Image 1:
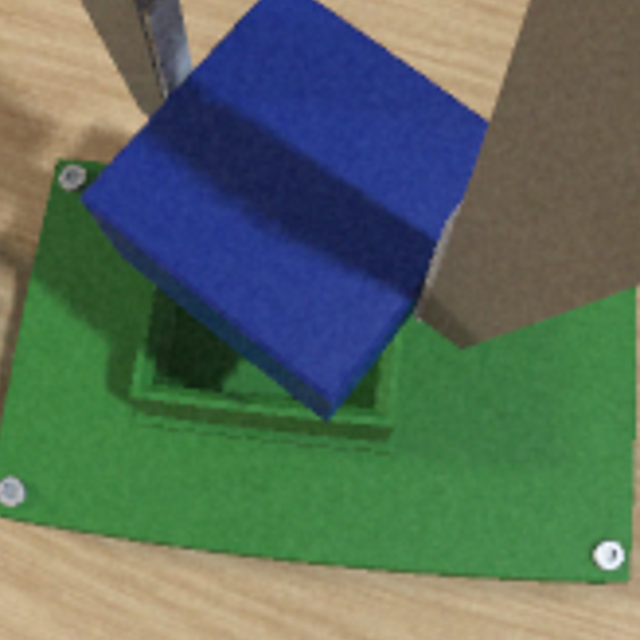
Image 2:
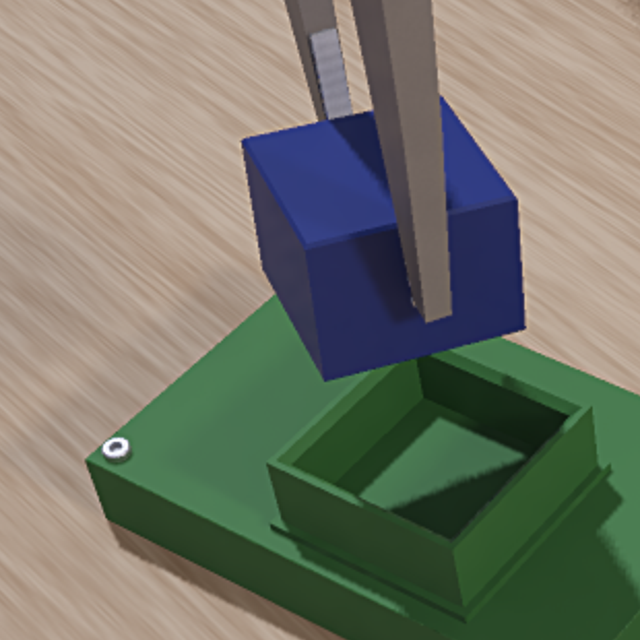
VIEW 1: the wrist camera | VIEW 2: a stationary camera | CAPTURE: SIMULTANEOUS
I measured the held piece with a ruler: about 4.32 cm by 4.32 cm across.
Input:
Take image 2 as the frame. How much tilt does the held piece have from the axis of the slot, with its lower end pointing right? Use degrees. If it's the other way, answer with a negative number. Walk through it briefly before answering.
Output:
Lower end at [392, 301]
30 mm back along its center line: [377, 176]
If it were straight, that would be at [369, 184]
The difference has a component of 9.6 px right
At about 5.06 px/mm, that's 9.6 / 5.06 = 1.9 mm
Its back end leans asin(1.9 / 30) = 4° that way, so its lower end points left
=> -4
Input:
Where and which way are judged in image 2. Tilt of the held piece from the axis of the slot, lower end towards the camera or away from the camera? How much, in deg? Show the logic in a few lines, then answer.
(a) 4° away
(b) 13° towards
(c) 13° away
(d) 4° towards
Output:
If it were straight, the held piece would be seen about 51° from end-on
It's seen about 55° from end-on
Its back end leans 55 - 51 = 4° away from the camera, so its lower end points towards the camera
=> d
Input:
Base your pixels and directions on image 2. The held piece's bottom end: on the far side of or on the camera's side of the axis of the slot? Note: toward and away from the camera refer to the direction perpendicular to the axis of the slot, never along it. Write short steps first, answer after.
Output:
Image 2: lower end at [392, 301], slot at [430, 433]
Image 1: lower end at [304, 237], slot at [276, 286]
Let g be the gap along the axis, d the offset away from image 2's camera, and s the offset to the right in image 2
s ≈ -2.7 mm
In image 2 it looks 28.4 mm out along the axis: 0.73 g + 0.68 d = 28.4
In image 1 it looks 7.5 mm out along the axis: 0.32 g - 0.8 d - 0.52 s = 7.5
Solving: g = 33.5 mm, d = 5.8 mm
=> Far side
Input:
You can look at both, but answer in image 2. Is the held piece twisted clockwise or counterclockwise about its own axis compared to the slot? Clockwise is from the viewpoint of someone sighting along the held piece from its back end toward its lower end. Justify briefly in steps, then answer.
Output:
Across its lower end, its midline runs from [296, 325] to [485, 278]
Matched to the slot, that would run from [327, 351] to [453, 254]
So it's rolled about 32° clockwise
=> Clockwise
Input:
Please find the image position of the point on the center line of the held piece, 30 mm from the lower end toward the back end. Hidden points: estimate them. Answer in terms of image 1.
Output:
[304, 177]
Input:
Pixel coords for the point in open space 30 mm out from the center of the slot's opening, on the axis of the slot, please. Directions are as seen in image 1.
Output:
[271, 229]
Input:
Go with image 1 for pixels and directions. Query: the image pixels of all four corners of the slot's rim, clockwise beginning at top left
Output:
[185, 175], [395, 196], [377, 407], [150, 381]
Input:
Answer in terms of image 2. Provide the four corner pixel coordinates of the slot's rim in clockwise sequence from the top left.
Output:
[288, 458], [412, 342], [569, 409], [449, 533]
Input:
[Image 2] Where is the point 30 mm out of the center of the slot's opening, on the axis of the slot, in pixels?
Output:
[410, 329]
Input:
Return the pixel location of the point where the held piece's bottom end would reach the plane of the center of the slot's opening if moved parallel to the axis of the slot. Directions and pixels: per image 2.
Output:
[415, 418]
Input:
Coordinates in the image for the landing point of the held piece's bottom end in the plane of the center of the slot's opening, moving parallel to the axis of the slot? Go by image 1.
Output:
[305, 300]
